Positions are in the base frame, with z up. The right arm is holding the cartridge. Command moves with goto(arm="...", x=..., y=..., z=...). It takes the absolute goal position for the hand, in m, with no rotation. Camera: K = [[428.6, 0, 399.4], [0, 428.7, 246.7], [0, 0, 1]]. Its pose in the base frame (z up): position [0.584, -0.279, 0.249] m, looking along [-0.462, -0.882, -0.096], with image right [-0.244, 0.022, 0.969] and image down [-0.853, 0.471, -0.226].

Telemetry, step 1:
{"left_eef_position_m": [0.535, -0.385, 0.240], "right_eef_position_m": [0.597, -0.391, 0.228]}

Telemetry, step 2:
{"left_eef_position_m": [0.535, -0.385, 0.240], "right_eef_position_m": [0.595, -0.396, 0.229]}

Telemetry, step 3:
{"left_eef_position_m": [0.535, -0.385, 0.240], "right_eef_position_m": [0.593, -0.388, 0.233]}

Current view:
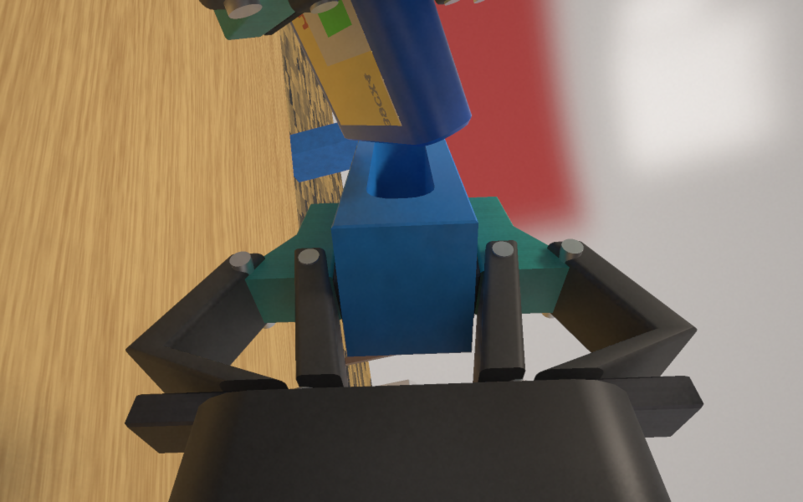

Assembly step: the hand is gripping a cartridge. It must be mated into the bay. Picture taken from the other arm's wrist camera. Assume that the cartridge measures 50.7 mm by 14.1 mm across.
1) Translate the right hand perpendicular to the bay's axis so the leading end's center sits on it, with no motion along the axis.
goto(arm="right", x=0.593, y=-0.392, z=0.233)

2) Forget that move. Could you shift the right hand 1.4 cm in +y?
goto(arm="right", x=0.593, y=-0.374, z=0.233)
